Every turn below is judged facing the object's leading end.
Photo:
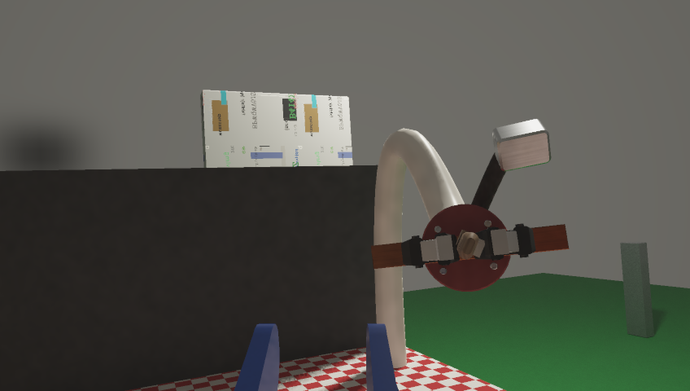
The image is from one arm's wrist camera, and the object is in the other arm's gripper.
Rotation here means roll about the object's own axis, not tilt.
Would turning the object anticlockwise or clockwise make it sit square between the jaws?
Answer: anticlockwise
